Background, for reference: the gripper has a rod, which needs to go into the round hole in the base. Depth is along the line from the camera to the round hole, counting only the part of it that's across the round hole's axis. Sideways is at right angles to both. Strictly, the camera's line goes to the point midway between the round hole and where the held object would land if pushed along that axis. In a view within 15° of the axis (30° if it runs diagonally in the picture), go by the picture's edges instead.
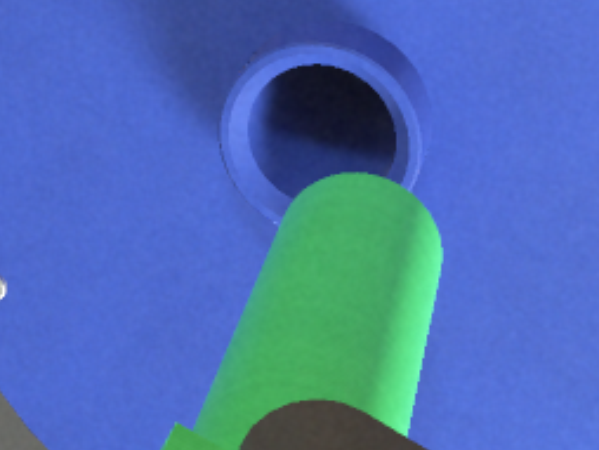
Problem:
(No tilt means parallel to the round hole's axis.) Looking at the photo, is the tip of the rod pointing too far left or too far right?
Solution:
It's pointing too far left.

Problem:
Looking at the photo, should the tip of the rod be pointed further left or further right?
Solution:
It should be pointed further right.

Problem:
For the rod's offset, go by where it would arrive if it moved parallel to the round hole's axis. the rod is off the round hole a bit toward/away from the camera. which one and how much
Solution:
away, 1 mm

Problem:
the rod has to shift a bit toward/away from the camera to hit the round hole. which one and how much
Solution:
toward, 1 mm

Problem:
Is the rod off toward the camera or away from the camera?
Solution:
away from the camera

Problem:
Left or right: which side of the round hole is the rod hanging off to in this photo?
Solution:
right
